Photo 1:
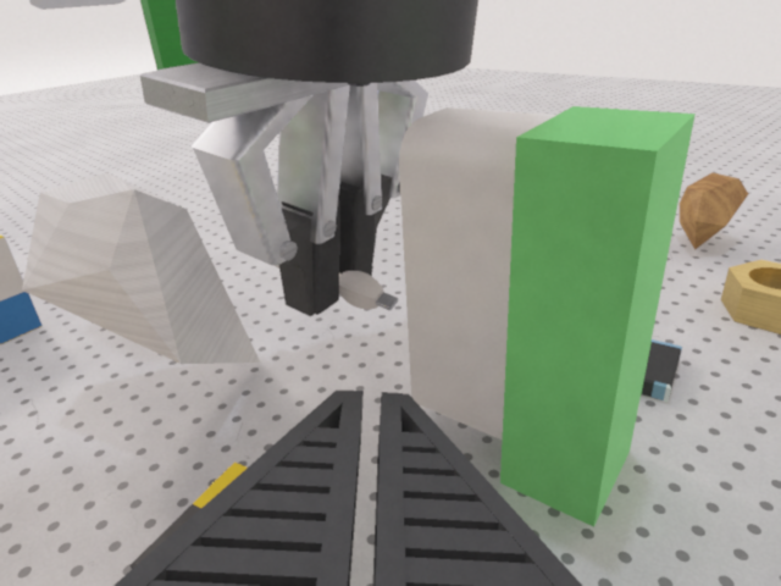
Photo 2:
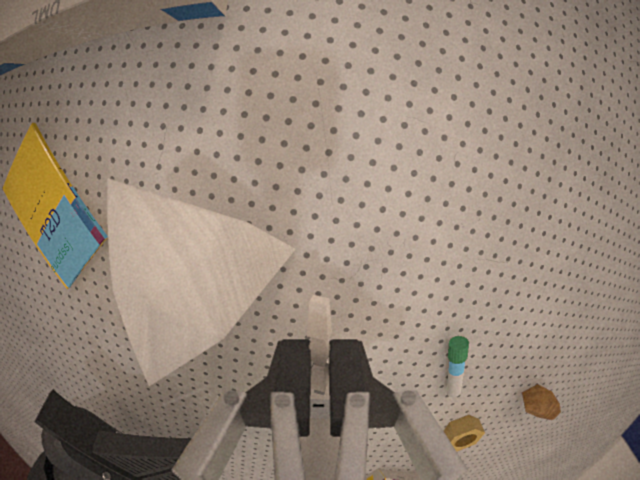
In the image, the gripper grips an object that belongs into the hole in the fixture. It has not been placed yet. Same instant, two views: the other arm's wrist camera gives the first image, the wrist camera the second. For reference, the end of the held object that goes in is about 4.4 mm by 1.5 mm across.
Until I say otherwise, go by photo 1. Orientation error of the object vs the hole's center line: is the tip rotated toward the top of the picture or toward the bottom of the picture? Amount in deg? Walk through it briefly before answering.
Tip at [394, 304]
10 mm back along its center line: [365, 292]
If it were straight, that would be at [366, 295]
The difference has a component of 3.0 px toward the top of the picture
At about 3.48 px/mm, that's 3.0 / 3.48 = 0.9 mm
Its back end leans asin(0.9 / 10) = 5° that way, so its tip points toward the bottom of the picture
Final answer: 5° down

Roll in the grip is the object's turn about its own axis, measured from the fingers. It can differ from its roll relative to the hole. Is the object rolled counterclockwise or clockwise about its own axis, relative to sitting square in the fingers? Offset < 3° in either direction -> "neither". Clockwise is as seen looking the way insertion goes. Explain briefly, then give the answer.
Across its tip, its midline runs from [390, 309] to [398, 299]
Square in the fingers, that would run from [390, 308] to [398, 301]
So it's rolled about 18° clockwise
Final answer: clockwise

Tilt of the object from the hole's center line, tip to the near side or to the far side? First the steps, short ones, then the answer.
Tip at [394, 304]
10 mm back along its center line: [365, 292]
If it were straight, that would be at [366, 295]
The difference has a component of 2.2 px to the near side
At about 1.98 px/mm, that's 2.2 / 1.98 = 1.1 mm
Its back end leans asin(1.1 / 10) = 6° that way, so its tip points to the far side
Final answer: far side

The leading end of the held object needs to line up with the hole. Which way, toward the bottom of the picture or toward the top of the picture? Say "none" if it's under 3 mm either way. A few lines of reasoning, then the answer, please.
Tip at [394, 304], hole at [427, 319]
Gap along the axis ≈ 10.9 mm
Pushed straight in, it lands at [427, 314]
Its miss has a component of 4.6 px toward the top of the picture
Scale that way ≈ 3.72 px/mm
Offset = 4.6 / 3.72 = 1.2 mm
Final answer: none

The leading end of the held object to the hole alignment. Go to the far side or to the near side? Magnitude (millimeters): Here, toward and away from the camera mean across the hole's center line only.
0.9 mm to the far side

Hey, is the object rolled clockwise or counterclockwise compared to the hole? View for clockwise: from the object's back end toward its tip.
clockwise

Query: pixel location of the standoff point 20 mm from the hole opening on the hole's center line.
[368, 300]

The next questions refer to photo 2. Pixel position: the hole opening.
[318, 405]

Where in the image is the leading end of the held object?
[319, 392]

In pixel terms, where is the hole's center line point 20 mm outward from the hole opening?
[320, 375]

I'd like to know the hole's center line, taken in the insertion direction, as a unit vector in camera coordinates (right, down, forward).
[-0.04, 0.93, 0.36]

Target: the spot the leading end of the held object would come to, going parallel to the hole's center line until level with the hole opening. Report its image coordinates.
[318, 408]
